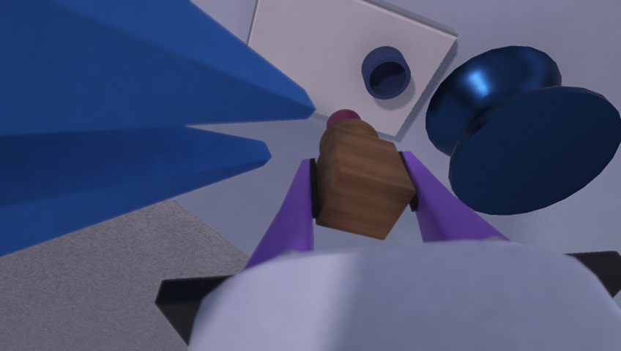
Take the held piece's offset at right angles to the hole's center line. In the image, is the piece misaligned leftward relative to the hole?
Yes
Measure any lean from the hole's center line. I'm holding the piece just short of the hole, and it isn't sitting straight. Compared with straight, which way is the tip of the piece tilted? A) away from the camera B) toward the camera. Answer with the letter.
A
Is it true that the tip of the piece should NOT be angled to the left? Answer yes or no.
yes
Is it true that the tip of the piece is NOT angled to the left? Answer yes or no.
no
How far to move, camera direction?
3.1 mm toward the camera.
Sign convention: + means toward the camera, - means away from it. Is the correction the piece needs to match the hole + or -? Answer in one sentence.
The correction is +.
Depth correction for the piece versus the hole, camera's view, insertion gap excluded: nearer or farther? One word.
nearer
